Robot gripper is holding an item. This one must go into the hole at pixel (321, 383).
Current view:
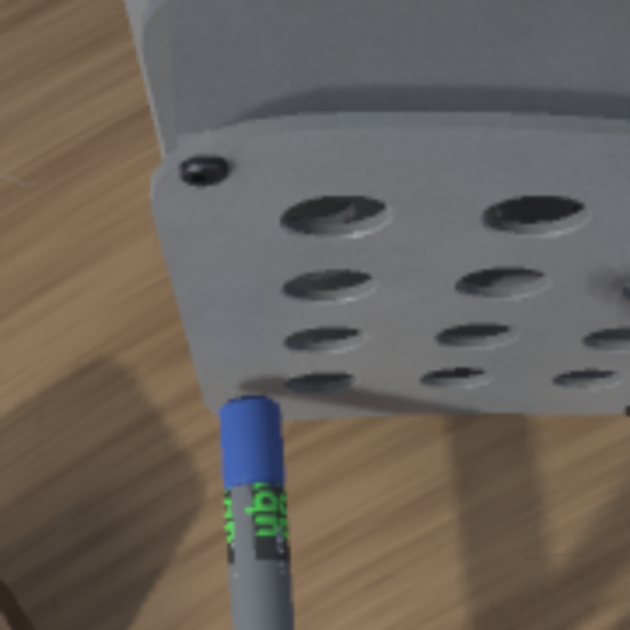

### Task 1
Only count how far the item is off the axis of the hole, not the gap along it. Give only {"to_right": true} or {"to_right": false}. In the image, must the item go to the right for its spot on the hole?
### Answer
{"to_right": true}

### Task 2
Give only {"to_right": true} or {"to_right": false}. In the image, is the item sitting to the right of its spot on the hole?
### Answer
{"to_right": false}

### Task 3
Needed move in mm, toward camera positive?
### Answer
-3.2 mm

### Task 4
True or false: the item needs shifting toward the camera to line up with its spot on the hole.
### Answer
False

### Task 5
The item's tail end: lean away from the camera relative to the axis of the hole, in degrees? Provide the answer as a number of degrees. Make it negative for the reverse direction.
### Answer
-2
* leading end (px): (249, 402)
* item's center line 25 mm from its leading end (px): (259, 565)
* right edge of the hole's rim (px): (357, 381)
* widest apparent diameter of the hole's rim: 72 px
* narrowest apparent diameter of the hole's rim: 20 px
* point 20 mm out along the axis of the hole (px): (332, 510)
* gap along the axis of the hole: 3.2 mm
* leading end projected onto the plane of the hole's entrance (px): (247, 382)
